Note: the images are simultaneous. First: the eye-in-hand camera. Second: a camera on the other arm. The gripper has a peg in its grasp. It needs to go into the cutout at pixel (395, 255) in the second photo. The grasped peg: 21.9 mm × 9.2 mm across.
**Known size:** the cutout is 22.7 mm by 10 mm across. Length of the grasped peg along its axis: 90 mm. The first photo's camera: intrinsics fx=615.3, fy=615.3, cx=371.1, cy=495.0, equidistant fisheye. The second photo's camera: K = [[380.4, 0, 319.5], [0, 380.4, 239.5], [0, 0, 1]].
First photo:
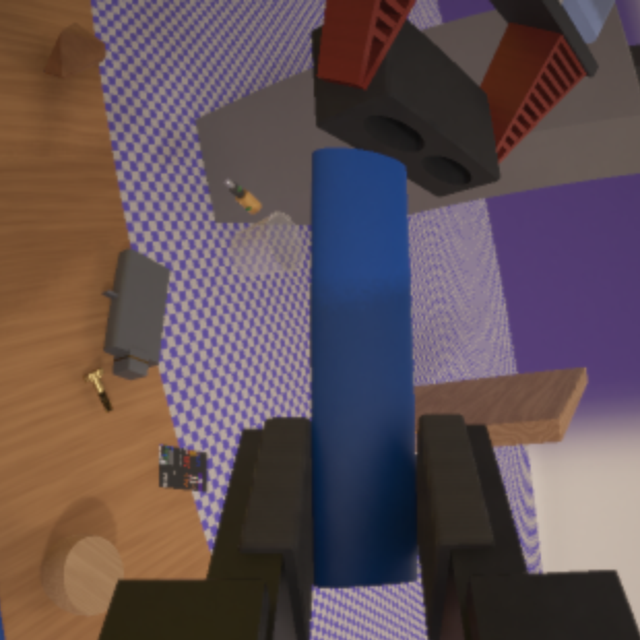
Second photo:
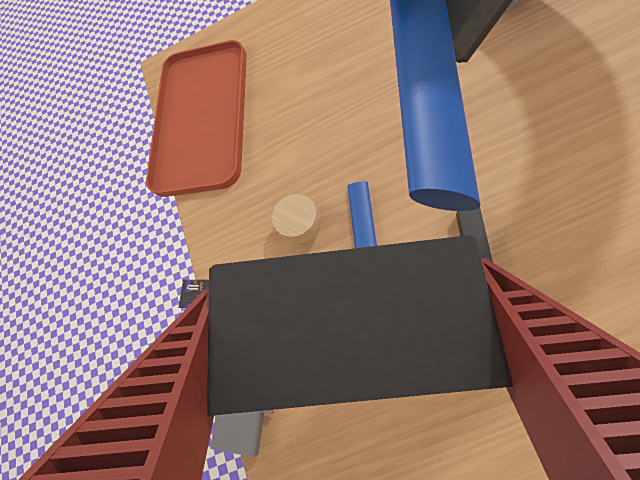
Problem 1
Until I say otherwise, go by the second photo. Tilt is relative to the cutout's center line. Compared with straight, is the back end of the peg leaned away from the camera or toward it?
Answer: Away from the camera
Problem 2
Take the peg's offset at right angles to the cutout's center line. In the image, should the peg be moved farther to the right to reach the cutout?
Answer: No
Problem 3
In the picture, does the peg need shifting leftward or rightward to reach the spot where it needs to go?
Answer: It needs shifting leftward.
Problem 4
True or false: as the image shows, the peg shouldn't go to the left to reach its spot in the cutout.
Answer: False
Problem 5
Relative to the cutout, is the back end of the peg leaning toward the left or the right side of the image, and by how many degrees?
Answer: Toward the right side, 5 degrees
